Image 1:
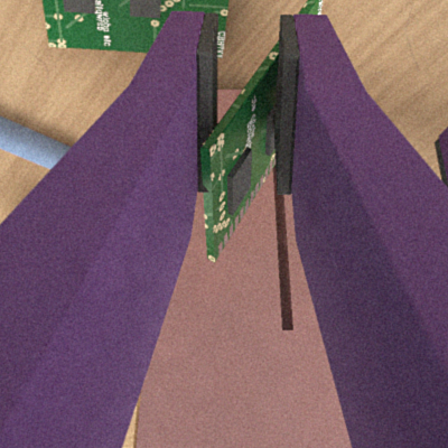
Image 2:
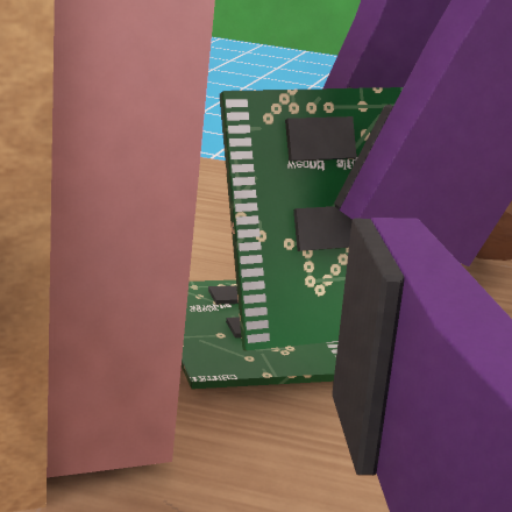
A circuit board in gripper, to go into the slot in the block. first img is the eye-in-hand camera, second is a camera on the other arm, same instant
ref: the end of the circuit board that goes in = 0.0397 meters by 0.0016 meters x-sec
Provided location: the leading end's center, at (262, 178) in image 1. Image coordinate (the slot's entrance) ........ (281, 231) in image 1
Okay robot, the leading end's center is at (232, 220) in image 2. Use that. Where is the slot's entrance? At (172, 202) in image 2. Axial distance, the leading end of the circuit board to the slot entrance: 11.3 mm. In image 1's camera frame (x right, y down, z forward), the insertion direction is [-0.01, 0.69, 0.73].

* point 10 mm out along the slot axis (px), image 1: (285, 205)
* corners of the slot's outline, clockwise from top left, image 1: (271, 151), (280, 151), (293, 330), (282, 330)
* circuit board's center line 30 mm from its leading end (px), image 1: (268, 74)
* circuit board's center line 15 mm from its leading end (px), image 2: (320, 215)
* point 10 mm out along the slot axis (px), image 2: (238, 199)
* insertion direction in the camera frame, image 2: [-0.96, 0.07, -0.27]
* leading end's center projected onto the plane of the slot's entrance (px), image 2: (161, 224)
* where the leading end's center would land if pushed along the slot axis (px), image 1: (259, 209)
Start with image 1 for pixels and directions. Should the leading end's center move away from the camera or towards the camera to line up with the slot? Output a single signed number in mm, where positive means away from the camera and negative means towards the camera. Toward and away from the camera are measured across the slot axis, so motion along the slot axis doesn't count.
-4.5
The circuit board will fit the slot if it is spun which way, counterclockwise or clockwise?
counterclockwise
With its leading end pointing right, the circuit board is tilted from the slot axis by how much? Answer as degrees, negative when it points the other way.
+1
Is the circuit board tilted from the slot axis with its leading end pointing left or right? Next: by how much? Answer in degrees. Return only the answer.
right, 1 degree
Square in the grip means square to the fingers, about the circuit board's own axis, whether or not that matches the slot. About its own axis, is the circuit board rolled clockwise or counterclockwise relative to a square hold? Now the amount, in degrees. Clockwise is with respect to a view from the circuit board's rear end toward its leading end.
clockwise, 27 degrees
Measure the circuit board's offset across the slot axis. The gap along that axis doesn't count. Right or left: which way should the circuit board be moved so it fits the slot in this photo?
right
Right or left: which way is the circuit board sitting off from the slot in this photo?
left
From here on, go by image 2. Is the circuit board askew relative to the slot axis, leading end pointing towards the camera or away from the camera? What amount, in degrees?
towards, 1 degree
